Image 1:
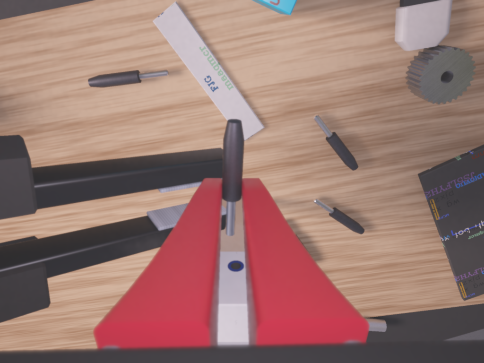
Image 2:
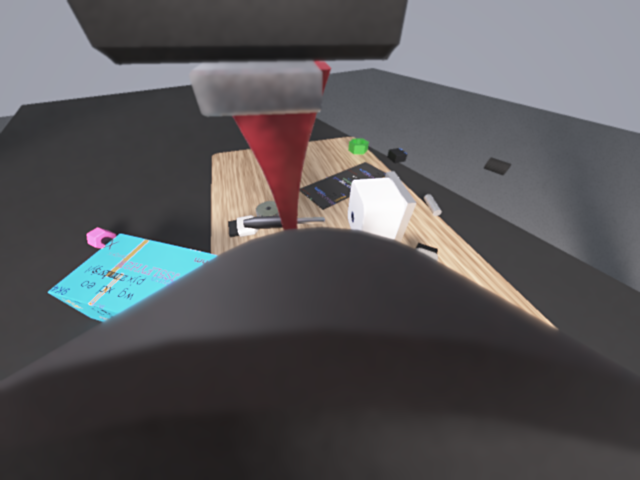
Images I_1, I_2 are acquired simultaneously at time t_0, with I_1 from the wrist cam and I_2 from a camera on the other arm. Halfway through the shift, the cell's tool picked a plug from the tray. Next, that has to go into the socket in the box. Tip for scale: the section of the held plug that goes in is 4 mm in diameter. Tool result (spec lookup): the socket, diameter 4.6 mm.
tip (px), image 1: (230, 234)
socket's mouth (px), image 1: (235, 266)
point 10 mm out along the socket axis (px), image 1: (235, 248)
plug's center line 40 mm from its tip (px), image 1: (233, 144)
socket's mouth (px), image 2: (352, 217)
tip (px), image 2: (324, 219)
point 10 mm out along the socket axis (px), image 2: (337, 218)
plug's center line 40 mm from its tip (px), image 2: (258, 222)
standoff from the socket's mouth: 19 mm
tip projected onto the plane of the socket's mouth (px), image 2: (353, 217)
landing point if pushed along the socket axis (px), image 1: (230, 268)
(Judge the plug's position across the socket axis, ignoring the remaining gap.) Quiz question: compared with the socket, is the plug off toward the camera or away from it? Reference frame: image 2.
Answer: Toward it
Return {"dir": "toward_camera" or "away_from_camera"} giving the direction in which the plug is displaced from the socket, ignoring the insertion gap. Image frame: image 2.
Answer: {"dir": "toward_camera"}
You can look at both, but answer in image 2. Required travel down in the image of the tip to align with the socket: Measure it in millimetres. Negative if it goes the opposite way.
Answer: 0
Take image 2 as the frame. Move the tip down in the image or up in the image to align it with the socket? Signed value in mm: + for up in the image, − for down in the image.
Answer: 0
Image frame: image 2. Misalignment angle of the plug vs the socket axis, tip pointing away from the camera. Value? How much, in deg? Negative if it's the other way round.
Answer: -1
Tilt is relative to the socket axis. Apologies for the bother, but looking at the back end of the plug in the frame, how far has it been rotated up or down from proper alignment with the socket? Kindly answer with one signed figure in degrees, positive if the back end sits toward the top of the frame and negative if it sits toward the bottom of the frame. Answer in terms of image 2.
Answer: +2°
